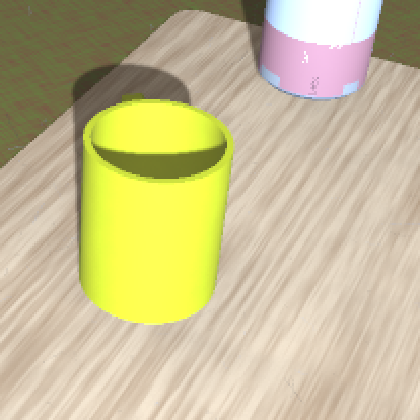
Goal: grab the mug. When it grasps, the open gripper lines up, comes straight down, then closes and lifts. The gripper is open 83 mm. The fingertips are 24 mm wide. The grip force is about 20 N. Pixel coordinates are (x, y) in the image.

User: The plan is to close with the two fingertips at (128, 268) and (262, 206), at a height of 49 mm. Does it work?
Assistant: No.
